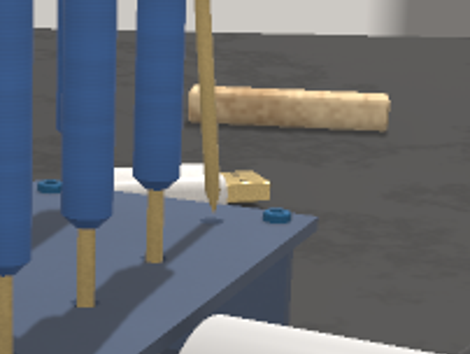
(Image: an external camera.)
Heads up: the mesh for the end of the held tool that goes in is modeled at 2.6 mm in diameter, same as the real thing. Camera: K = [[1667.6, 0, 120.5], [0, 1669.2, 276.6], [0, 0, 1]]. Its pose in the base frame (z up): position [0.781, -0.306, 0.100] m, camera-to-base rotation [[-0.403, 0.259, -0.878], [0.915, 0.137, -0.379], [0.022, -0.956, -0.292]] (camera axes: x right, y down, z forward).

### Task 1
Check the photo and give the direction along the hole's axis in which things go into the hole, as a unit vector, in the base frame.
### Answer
[0.00, 0.00, -1.00]
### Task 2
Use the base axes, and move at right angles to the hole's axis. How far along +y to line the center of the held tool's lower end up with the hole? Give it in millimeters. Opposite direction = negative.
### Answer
0
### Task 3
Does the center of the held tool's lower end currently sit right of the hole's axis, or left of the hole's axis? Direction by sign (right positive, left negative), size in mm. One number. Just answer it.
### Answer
0
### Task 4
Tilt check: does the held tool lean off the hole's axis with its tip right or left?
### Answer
Right
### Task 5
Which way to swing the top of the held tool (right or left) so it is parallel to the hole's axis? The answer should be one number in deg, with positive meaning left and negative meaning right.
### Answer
-5.1
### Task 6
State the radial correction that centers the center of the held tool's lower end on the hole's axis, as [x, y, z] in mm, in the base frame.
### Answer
[1.2, 0.1, 0.0]
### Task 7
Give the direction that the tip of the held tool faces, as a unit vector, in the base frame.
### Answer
[-0.14, 0.04, -0.99]
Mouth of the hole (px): [211, 221]
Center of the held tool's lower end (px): [214, 212]
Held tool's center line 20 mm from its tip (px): [207, 97]
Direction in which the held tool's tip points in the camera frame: [0.07, 0.92, 0.40]
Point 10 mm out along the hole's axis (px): [214, 162]
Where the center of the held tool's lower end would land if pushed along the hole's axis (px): [213, 219]
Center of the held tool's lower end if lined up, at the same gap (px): [212, 214]
